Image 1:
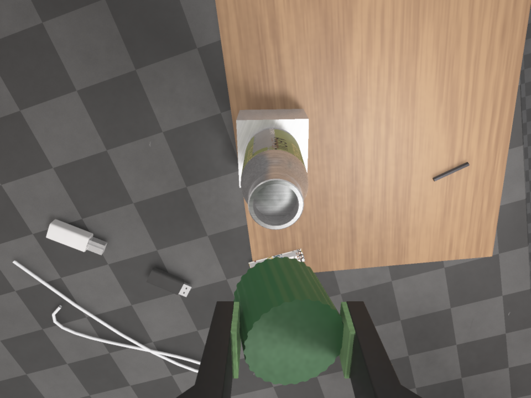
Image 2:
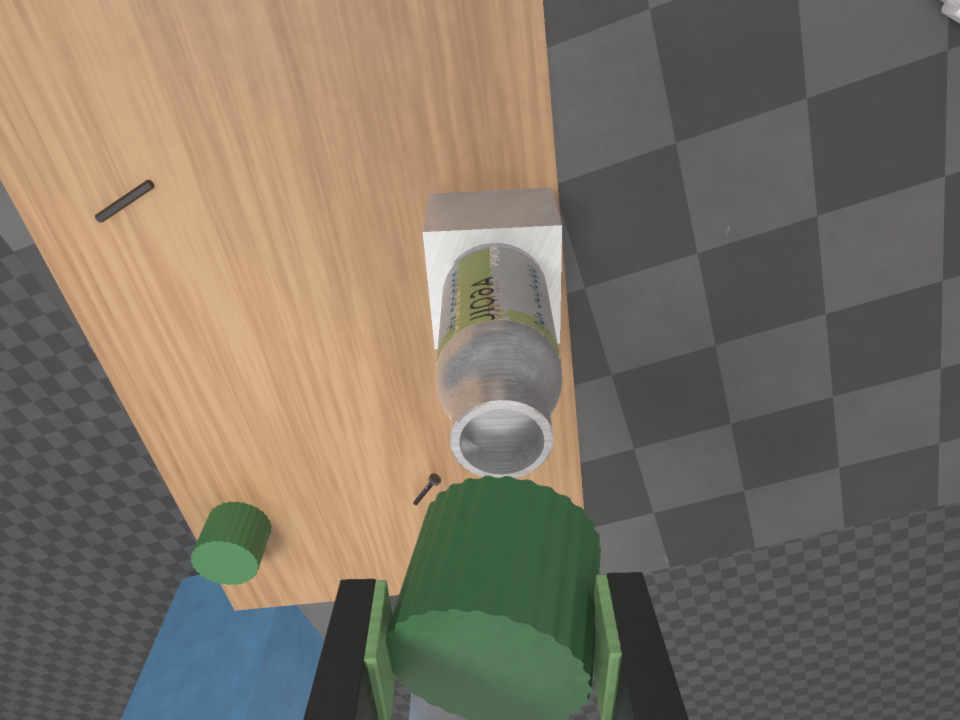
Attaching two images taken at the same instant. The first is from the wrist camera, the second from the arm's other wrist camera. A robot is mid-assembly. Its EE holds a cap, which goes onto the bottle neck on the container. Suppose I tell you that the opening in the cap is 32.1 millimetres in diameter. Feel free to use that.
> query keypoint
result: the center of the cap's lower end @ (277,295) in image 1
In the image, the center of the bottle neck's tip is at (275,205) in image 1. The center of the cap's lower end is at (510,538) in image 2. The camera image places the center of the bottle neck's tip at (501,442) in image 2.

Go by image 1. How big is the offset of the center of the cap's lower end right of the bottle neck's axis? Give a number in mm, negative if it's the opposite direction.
-2
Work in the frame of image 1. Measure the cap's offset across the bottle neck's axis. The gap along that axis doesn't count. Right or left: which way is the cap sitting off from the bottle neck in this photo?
left
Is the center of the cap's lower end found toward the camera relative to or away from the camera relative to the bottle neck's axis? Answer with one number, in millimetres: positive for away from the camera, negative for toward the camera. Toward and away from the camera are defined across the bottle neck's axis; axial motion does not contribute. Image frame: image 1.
+19
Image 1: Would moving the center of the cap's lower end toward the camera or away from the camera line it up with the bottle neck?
Toward
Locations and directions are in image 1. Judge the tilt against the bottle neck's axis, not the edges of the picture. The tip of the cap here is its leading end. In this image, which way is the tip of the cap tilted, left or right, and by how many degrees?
Left, 11.5 degrees
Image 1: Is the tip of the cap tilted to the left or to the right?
The tip is tilted to the left.
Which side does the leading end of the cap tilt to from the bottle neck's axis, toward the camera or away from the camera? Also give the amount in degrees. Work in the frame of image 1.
Away, 2.4°
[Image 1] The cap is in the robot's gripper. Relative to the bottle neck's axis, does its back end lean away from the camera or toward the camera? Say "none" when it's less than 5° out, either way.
none
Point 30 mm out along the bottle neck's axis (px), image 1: (277,232)
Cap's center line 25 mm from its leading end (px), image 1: (292,334)
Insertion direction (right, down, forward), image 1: [0.00, -0.40, 0.92]
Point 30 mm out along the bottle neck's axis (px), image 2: (505,520)
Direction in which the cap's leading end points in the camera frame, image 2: [0.19, -0.59, 0.78]
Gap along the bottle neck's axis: 53 mm
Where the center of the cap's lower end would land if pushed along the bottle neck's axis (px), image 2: (503,391)
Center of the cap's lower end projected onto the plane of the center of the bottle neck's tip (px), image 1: (274,235)
